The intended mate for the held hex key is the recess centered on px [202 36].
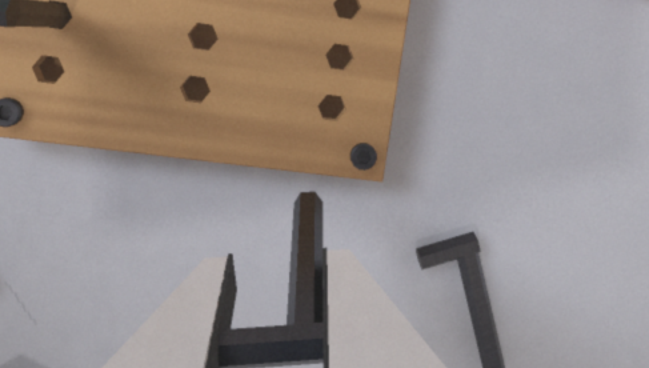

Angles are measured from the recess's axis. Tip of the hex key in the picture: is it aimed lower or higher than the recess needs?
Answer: higher
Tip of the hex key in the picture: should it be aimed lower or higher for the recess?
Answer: lower
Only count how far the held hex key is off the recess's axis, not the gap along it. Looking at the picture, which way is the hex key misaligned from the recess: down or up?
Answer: Down
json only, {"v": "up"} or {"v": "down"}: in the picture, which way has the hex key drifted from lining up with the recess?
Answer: {"v": "down"}
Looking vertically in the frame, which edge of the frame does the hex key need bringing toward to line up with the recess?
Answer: The top edge
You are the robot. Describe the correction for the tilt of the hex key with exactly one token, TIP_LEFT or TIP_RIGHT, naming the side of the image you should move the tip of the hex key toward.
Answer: TIP_LEFT
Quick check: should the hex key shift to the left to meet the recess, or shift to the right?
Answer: It should shift to the left.
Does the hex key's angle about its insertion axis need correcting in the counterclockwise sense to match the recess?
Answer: No.
